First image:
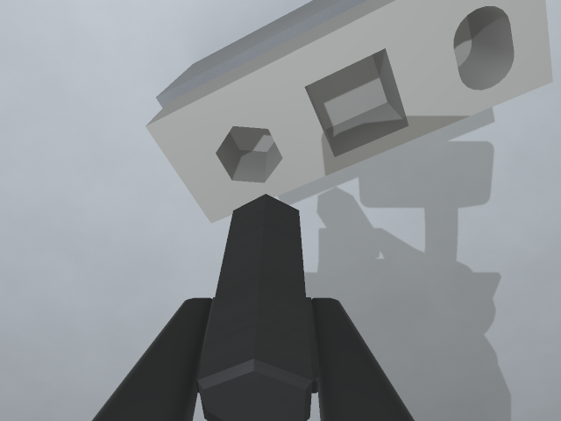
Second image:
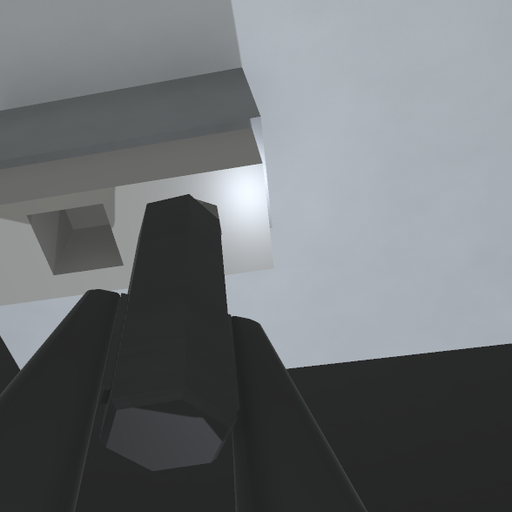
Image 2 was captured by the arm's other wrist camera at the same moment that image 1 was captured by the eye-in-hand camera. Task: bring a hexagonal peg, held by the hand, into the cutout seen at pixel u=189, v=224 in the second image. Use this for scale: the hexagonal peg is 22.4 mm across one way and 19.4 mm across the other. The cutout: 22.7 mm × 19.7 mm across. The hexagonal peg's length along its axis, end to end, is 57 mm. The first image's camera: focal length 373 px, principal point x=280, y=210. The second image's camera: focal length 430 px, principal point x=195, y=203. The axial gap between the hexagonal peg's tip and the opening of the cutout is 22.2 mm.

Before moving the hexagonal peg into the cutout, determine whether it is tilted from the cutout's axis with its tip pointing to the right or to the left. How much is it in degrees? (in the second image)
0°

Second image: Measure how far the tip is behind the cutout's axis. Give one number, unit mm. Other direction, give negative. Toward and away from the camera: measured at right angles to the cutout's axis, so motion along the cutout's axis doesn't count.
-14.1

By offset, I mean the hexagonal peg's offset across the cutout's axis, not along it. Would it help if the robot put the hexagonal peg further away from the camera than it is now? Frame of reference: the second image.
Yes
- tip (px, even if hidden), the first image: x=266, y=224
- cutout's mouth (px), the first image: x=249, y=155
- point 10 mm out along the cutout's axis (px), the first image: x=247, y=168
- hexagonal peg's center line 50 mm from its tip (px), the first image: x=257, y=369
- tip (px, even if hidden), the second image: x=178, y=226
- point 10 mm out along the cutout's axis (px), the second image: x=189, y=242
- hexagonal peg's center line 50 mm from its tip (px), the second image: x=168, y=394
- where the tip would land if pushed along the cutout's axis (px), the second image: x=180, y=186
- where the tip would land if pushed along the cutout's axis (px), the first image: x=268, y=189
